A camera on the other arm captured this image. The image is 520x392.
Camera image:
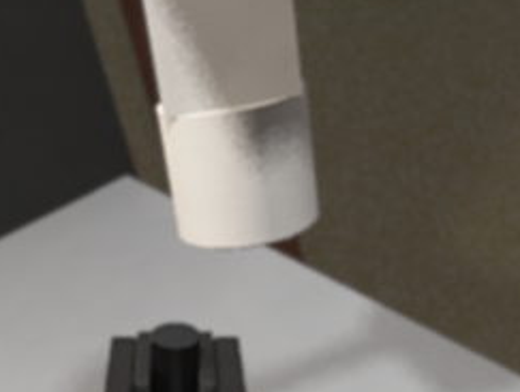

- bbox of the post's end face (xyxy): [150, 322, 200, 347]
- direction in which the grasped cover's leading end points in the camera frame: [0.17, 0.86, 0.48]

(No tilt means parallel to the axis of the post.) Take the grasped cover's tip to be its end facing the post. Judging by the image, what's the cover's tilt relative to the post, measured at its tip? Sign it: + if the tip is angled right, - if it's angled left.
10°

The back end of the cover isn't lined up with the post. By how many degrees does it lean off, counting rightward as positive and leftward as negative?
-10°
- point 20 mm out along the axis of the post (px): (175, 181)
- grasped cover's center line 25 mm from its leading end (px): (218, 6)

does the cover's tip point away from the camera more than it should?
no

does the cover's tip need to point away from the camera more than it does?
yes
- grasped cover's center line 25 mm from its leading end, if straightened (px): (258, 7)
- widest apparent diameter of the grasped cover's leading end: 140 px
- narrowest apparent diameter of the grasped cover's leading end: 46 px
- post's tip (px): (175, 334)
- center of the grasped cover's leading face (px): (248, 223)
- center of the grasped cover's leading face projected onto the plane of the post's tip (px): (244, 309)

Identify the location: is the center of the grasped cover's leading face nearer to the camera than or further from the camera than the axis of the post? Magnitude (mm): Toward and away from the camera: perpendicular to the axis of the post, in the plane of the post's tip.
further, 6.6 mm
